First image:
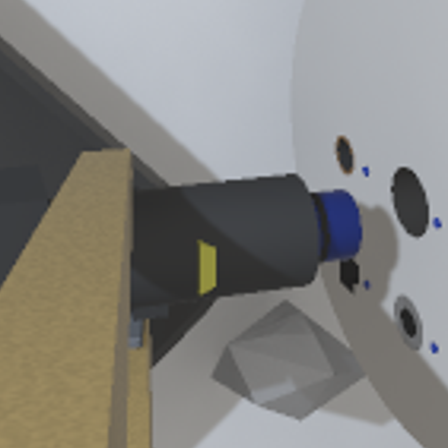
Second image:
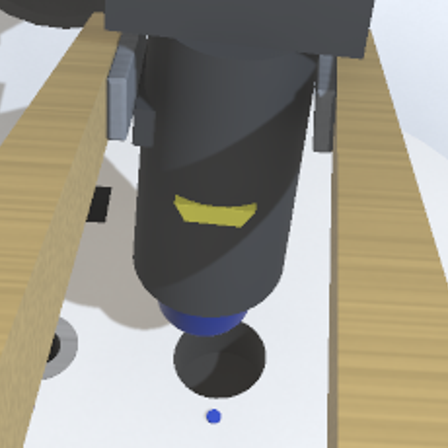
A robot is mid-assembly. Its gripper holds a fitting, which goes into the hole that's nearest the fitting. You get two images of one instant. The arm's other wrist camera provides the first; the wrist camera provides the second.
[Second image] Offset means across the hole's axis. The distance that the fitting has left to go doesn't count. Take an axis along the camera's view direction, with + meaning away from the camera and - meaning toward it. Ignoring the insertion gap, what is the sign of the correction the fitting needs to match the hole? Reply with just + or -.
-
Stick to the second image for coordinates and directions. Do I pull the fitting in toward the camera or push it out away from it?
Pull it in toward the camera, 1.8 mm.
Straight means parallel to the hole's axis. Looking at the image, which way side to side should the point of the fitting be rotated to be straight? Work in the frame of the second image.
Right
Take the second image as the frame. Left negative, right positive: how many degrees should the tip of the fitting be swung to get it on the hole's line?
5°
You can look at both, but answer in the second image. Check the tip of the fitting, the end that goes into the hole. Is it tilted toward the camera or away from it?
Toward the camera
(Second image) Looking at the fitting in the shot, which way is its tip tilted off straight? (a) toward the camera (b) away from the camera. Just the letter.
a
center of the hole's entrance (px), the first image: (409, 202)
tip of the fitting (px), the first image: (348, 223)
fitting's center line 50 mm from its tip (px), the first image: (70, 256)
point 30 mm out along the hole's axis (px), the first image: (254, 237)
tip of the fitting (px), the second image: (203, 299)
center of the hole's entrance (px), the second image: (219, 356)
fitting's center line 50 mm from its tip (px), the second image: (236, 24)
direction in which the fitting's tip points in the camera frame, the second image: [-0.13, 0.79, 0.61]
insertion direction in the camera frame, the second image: [-0.06, 0.74, 0.67]
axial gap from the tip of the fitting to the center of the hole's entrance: 11.5 mm
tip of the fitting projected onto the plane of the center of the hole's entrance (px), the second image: (204, 345)
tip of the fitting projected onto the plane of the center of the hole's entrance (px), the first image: (405, 210)
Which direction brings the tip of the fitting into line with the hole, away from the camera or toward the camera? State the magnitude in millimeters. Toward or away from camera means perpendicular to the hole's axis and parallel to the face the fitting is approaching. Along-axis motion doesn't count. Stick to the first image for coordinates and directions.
toward, 2.6 mm
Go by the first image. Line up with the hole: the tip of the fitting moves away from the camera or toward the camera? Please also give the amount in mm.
toward, 2.6 mm
